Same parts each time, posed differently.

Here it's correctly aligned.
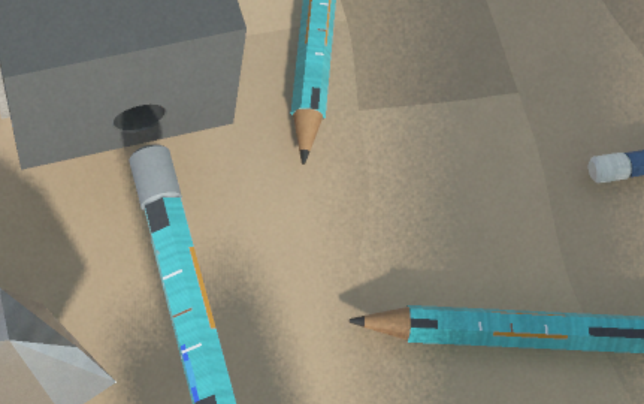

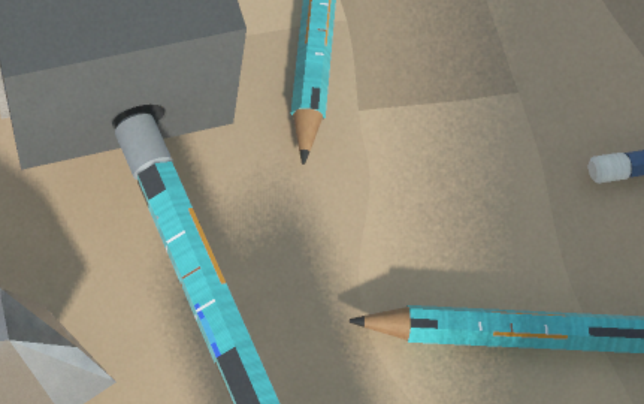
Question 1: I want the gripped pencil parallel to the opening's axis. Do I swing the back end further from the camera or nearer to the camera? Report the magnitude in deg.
1 degree nearer
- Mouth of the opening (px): (139, 118)
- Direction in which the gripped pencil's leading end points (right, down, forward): [-0.40, -0.79, 0.47]
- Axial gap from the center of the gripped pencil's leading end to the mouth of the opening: 2.3 mm

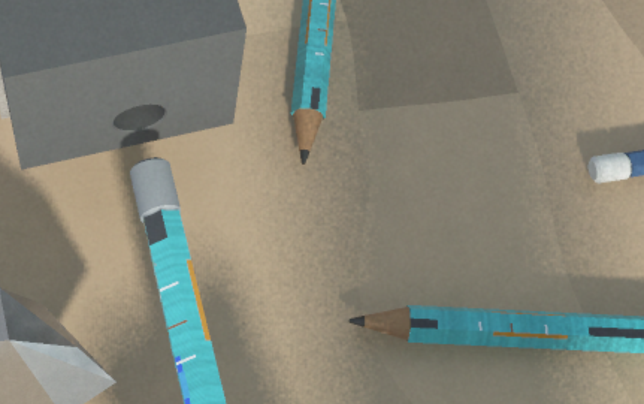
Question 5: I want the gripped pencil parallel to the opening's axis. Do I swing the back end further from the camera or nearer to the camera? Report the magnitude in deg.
1 degree further
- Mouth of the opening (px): (139, 118)
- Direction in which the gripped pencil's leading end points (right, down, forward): [-0.24, -0.82, 0.52]
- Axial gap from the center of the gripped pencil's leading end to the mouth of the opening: 10.8 mm

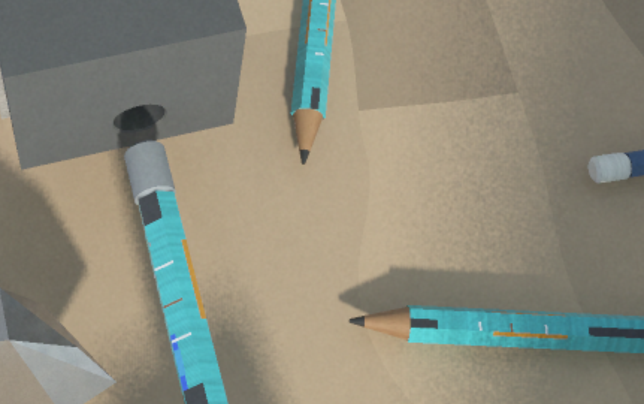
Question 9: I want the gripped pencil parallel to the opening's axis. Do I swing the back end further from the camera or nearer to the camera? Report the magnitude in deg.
4 degrees further
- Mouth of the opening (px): (139, 118)
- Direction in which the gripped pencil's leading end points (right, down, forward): [-0.25, -0.80, 0.55]
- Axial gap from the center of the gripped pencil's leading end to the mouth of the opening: 7.3 mm

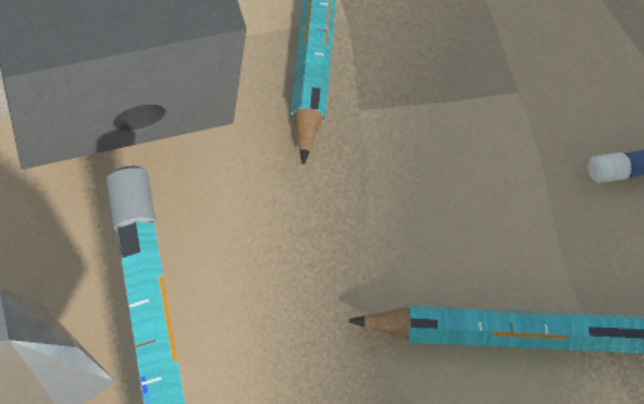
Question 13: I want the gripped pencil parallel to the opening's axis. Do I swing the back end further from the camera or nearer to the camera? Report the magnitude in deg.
4 degrees nearer
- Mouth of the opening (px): (139, 118)
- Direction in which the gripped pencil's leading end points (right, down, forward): [-0.19, -0.88, 0.44]
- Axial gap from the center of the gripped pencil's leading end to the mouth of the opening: 13.4 mm

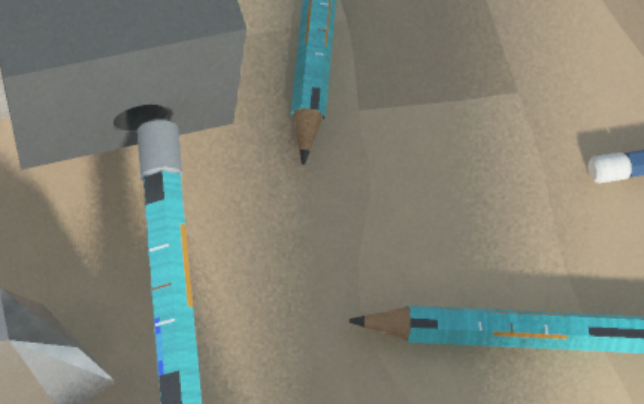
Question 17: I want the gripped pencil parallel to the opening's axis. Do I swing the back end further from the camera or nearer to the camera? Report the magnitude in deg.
2 degrees further
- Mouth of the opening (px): (139, 118)
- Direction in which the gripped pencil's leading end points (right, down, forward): [-0.11, -0.84, 0.53]
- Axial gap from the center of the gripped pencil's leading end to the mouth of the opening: 4.2 mm

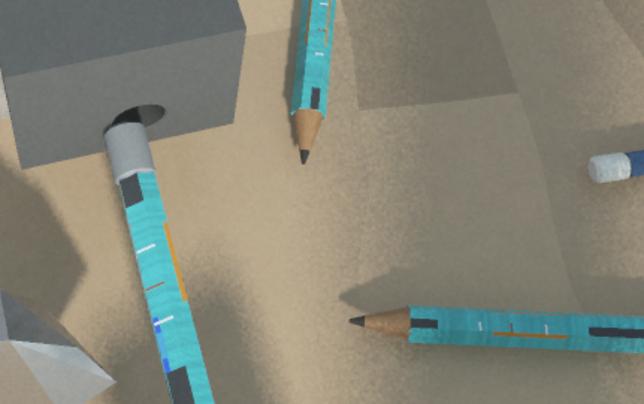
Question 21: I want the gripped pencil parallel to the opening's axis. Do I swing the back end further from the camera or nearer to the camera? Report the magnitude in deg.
1 degree nearer
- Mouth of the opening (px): (139, 118)
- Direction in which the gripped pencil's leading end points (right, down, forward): [-0.27, -0.84, 0.48]
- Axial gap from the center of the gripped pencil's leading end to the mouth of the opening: 0.8 mm

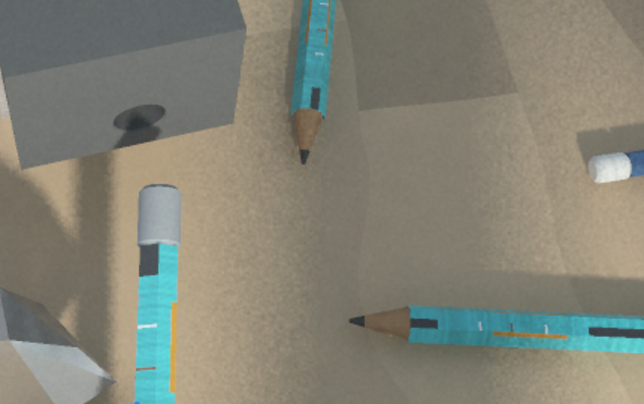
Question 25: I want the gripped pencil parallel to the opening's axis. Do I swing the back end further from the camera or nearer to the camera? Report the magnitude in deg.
5 degrees nearer
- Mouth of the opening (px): (139, 118)
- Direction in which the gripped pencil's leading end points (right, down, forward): [0.00, -0.90, 0.43]
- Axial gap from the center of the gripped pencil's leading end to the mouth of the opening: 21.4 mm
